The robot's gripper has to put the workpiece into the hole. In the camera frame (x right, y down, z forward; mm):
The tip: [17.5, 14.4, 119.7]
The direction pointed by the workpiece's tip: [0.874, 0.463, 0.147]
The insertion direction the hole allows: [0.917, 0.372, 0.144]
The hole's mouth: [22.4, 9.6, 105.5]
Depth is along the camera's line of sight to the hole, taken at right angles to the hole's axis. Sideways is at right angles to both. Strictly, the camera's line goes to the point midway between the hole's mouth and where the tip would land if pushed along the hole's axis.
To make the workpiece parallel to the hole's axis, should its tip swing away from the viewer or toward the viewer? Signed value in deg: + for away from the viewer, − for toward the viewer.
-0.4
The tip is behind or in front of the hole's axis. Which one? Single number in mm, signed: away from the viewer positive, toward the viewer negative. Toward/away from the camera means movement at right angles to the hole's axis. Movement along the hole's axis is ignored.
14.7
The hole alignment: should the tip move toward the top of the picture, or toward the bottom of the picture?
Up
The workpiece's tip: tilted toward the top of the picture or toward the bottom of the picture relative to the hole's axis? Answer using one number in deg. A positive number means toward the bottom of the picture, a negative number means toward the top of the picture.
5.8
